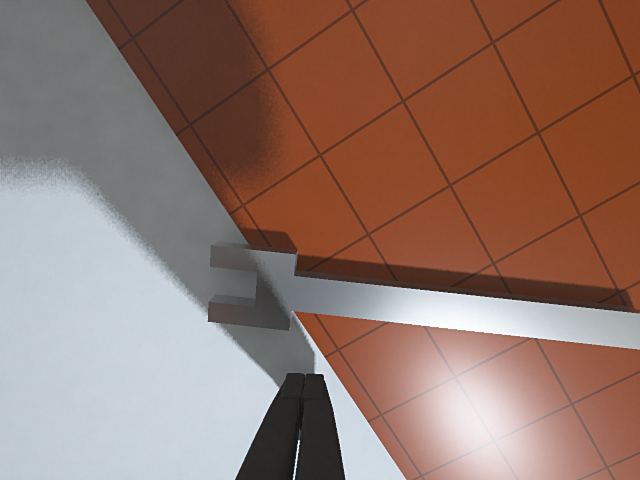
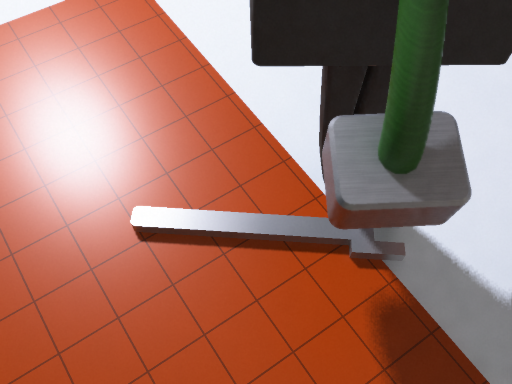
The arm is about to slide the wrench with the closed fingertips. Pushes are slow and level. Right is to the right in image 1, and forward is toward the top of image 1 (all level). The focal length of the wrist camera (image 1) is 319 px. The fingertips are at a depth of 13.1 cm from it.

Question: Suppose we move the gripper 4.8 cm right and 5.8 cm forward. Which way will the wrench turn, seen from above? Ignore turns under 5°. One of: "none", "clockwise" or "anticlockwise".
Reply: clockwise

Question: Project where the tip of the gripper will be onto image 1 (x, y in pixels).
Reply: (431, 258)
